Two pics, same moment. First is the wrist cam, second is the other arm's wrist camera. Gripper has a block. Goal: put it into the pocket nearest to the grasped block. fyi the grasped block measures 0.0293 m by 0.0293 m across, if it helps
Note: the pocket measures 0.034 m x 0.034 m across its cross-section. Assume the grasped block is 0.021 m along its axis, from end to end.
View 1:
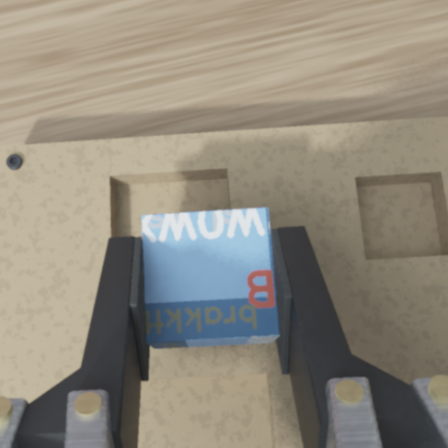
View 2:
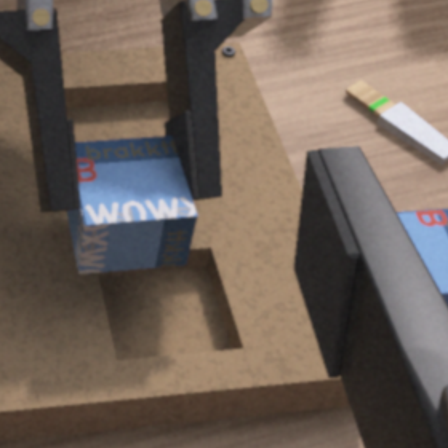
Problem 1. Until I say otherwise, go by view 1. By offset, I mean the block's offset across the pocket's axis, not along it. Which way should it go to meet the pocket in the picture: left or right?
Left
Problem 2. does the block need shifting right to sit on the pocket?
no
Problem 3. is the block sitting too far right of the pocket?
yes
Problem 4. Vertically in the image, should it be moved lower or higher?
Higher
